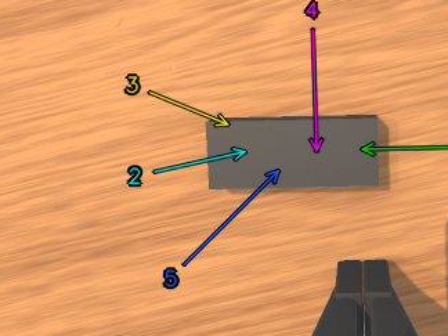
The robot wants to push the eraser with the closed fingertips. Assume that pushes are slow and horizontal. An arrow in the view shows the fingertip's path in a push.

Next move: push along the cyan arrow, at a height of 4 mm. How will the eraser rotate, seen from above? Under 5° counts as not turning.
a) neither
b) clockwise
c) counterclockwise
a
